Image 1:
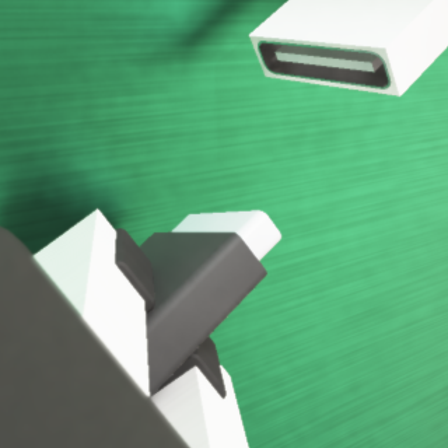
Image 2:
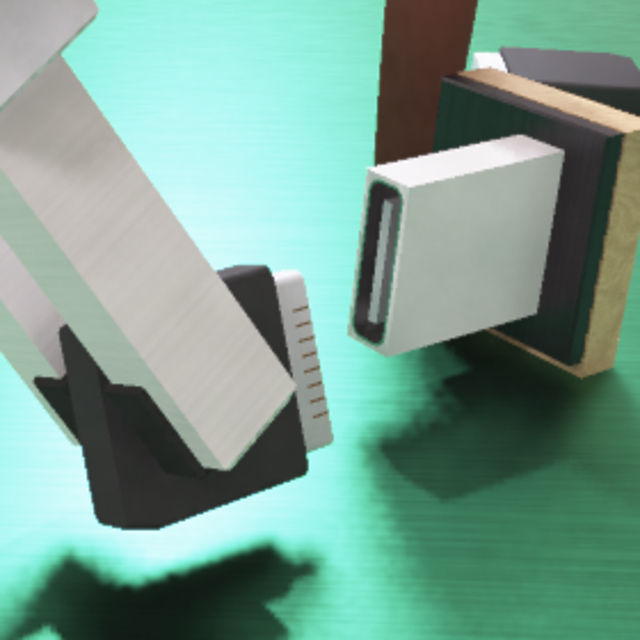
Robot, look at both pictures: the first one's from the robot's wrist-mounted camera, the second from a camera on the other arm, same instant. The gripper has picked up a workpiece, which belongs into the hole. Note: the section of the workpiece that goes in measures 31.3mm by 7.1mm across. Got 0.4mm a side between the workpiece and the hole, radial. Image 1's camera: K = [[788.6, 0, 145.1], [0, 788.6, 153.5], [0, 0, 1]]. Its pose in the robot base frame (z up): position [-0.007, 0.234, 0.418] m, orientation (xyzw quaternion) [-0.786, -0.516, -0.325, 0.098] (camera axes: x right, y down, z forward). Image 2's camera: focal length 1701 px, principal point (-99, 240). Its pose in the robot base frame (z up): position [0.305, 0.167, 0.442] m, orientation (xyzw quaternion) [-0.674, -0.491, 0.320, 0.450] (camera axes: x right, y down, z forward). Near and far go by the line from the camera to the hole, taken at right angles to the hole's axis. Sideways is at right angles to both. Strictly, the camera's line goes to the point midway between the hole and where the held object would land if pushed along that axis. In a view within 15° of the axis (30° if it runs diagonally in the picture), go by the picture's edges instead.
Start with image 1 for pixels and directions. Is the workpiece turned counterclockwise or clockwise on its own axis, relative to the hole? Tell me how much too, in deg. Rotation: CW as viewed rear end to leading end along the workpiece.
counterclockwise, 21.5°
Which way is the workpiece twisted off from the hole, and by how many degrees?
Counterclockwise, 21.5°
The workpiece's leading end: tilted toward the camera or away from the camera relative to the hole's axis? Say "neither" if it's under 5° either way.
neither
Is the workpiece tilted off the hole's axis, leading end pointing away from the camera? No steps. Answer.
no
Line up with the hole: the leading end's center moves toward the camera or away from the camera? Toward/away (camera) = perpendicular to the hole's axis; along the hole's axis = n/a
toward
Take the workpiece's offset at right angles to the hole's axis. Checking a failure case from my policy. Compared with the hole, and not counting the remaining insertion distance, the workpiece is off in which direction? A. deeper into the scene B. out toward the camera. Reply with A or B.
A
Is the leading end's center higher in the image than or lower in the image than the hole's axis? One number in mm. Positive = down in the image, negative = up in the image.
10.8
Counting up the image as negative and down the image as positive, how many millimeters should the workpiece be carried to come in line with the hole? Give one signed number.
-10.8 mm
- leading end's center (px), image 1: (231, 225)
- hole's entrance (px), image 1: (319, 63)
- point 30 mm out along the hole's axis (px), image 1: (225, 153)
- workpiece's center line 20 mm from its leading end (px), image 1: (164, 292)
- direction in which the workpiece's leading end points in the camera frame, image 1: [0.70, -0.61, 0.37]
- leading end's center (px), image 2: (306, 357)
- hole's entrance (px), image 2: (376, 263)
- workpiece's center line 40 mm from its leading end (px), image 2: (122, 418)
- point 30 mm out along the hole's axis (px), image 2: (255, 295)
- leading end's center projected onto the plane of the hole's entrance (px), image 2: (443, 319)
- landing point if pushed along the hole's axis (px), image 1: (327, 128)
